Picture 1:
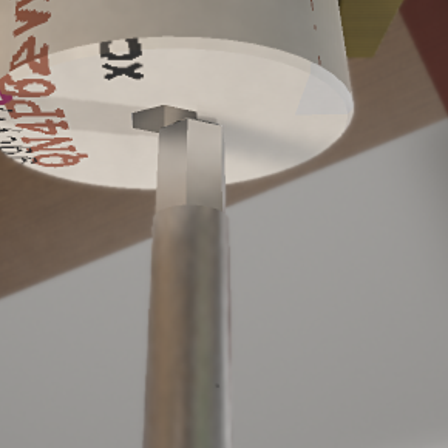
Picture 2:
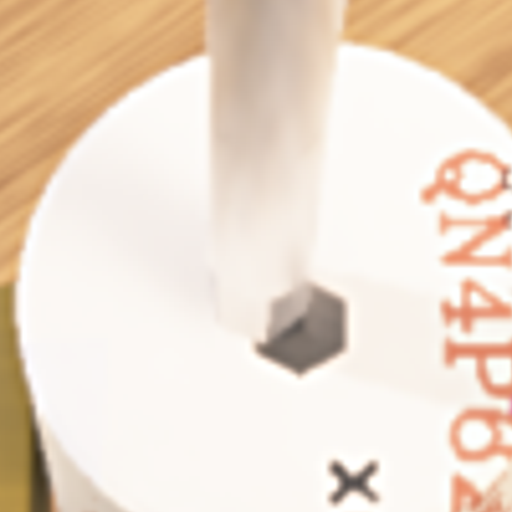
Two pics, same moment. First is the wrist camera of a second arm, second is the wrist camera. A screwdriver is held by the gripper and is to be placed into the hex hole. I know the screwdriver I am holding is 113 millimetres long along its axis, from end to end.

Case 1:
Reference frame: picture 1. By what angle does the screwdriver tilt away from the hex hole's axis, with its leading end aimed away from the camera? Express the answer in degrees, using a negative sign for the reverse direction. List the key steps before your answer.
Leading end at [192, 132]
20 mm back along its center line: [189, 323]
If it were straight, that would be at [199, 329]
The difference has a component of 3.8 px nearer to the camera
At about 1.52 px/mm, that's 3.8 / 1.52 = 2.5 mm
Its tail end leans asin(2.5 / 20) = 7° that way, so its leading end points further from the camera
Answer: 7
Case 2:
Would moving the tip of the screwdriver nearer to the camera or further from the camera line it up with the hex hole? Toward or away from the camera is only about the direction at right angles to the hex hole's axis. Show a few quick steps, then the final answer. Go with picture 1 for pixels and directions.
Picture 1: leading end at [192, 132], hex hole at [164, 120]
Picture 2: leading end at [258, 294], hex hole at [299, 325]
Let g be the gap along the axis, d the offset away from picture 1's camera, and s the offset to the right in picture 1
s ≈ 3.0 mm
In picture 1 it looks 1.4 mm out along the axis: 0.92 g + 0.39 d - 0.01 s = 1.4
In picture 2 it looks 2.3 mm out along the axis: 0.43 g + 0.9 d + 0.01 s = 2.3
Solving: g = 0.6 mm, d = 2.2 mm
Answer: nearer
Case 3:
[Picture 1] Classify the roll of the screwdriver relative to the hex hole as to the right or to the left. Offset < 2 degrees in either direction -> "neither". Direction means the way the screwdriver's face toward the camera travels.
left
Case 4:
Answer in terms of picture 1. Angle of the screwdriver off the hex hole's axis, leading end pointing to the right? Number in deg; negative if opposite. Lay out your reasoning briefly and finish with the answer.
Leading end at [192, 132]
20 mm back along its center line: [189, 323]
If it were straight, that would be at [199, 329]
The difference has a component of 10.1 px to the left
At about 10.71 px/mm, that's 10.1 / 10.71 = 0.9 mm
Its tail end leans asin(0.9 / 20) = 3° that way, so its leading end points to the right
Answer: 3
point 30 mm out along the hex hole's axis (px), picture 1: [169, 442]
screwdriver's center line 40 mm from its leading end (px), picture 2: [272, 63]
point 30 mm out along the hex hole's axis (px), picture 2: [292, 111]
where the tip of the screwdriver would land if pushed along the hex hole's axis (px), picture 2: [258, 297]
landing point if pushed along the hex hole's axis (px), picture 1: [192, 127]
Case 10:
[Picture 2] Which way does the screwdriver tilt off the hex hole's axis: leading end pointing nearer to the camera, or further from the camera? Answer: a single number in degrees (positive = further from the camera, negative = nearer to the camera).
7
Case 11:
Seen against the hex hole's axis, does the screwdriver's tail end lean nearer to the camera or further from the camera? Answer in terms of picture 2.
nearer
